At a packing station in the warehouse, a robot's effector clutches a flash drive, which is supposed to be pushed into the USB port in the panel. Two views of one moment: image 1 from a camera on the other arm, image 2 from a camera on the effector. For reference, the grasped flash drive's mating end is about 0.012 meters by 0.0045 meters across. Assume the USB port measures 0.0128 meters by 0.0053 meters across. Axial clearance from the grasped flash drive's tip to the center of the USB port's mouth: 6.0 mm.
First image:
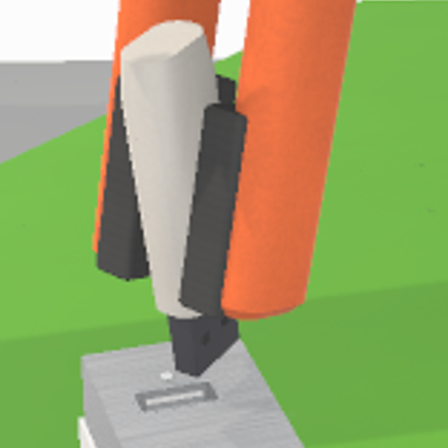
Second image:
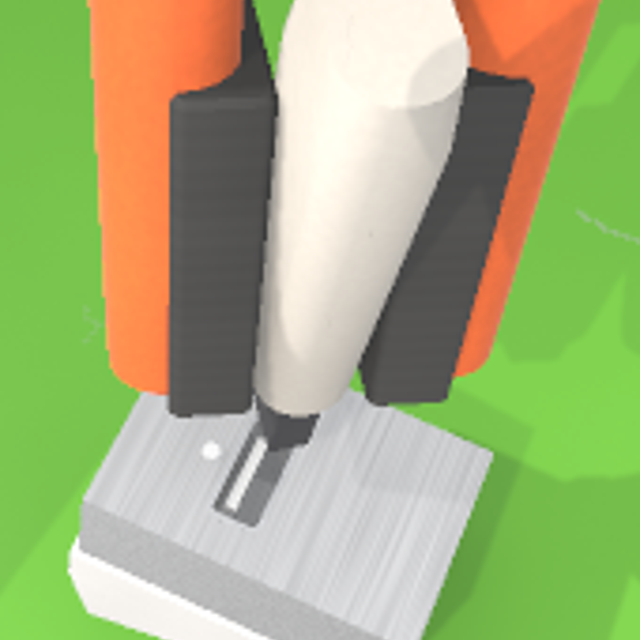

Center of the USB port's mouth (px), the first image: (176, 396)
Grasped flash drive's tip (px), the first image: (208, 355)
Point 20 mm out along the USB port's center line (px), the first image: (176, 289)
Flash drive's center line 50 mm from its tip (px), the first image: (165, 63)
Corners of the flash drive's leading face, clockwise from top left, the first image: (175, 372), (217, 331), (240, 338), (198, 379)
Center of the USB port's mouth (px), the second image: (255, 472)
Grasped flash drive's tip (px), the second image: (274, 398)
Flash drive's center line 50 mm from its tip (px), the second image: (376, 52)
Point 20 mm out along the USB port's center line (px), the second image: (294, 370)
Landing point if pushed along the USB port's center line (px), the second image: (264, 427)
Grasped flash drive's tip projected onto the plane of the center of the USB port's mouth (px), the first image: (207, 385)
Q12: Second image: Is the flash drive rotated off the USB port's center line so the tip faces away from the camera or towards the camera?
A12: Away
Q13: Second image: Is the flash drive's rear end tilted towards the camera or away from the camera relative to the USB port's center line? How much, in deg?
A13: Towards, 8 degrees
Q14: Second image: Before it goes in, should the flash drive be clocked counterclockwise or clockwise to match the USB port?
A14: clockwise
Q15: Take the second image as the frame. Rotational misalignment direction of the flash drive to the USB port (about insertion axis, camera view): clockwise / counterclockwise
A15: counterclockwise
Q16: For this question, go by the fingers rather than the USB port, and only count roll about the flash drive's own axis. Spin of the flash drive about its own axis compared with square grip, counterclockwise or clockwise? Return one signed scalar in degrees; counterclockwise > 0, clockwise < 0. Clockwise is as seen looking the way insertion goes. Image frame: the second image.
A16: 9
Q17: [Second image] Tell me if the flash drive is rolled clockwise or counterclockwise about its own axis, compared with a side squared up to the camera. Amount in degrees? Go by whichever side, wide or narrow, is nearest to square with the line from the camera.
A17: Counterclockwise, 29 degrees
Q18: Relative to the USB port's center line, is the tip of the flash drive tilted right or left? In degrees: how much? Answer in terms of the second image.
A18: Right, 1 degree
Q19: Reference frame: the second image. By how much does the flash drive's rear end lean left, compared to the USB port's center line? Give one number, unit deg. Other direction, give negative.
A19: 1
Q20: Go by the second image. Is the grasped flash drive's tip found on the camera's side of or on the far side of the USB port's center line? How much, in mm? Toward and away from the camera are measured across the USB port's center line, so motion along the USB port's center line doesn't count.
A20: Far side, 5.9 mm
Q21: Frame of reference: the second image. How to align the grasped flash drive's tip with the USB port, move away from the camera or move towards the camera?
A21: Towards
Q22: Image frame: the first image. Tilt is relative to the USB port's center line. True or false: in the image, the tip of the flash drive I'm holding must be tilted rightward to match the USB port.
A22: False
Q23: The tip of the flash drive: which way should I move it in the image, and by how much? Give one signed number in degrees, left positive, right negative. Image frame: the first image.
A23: 8°
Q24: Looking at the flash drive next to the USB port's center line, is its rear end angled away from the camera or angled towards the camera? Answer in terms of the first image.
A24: Towards
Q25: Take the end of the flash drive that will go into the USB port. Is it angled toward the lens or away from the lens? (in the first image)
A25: Away from the lens
